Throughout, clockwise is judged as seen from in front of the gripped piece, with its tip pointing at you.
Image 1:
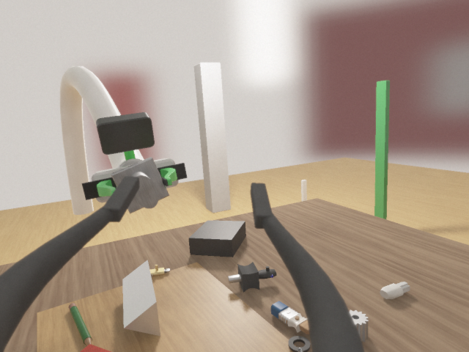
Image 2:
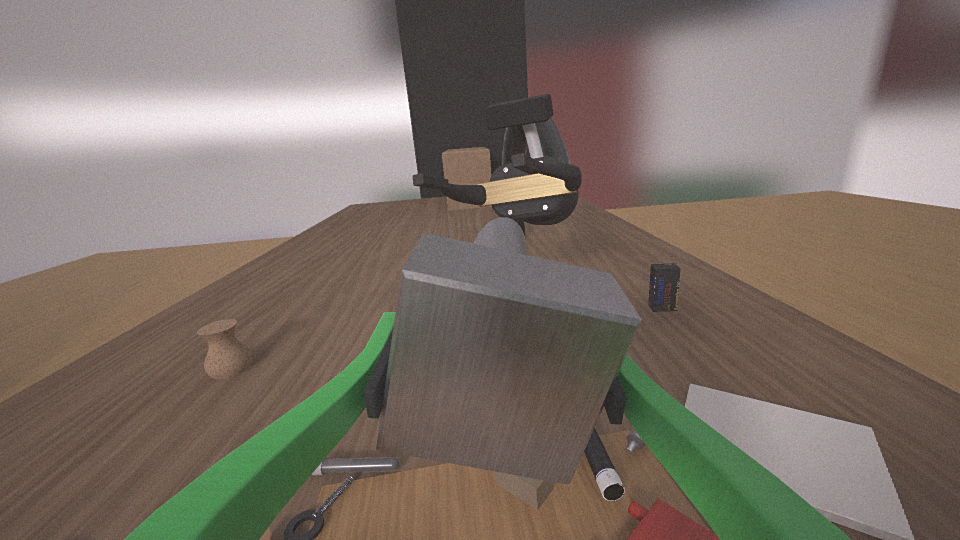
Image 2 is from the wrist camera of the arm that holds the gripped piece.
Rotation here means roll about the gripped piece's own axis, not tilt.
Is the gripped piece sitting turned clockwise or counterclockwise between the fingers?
counterclockwise

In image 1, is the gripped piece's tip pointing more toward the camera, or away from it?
toward

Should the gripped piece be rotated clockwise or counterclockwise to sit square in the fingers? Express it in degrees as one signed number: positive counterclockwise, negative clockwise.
-12
